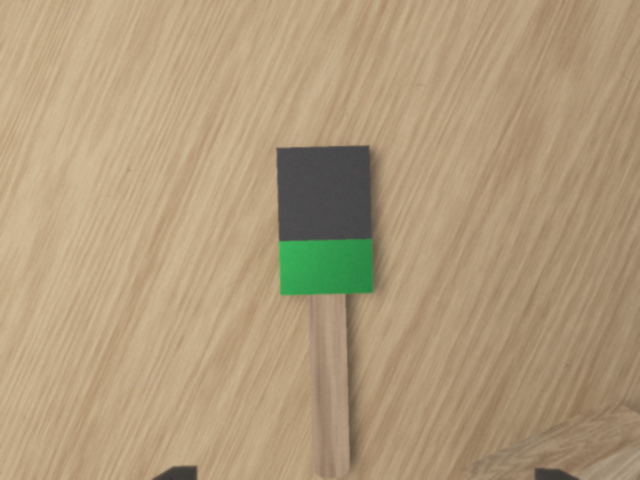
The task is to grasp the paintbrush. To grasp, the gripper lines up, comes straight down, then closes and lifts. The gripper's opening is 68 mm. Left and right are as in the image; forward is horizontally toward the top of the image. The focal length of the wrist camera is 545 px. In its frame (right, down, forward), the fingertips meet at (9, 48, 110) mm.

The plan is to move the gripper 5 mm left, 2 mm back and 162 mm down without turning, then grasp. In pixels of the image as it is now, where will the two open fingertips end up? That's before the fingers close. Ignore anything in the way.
(259, 333) and (395, 334)

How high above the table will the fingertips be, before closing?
3 mm

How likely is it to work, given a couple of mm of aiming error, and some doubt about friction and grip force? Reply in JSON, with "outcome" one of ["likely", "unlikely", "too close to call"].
{"outcome": "likely"}

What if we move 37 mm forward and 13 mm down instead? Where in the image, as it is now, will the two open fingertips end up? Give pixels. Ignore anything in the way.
(211, 288) and (515, 290)

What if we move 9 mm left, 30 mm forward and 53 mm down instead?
(206, 296) and (434, 298)

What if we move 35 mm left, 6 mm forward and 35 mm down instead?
(95, 397) and (351, 399)
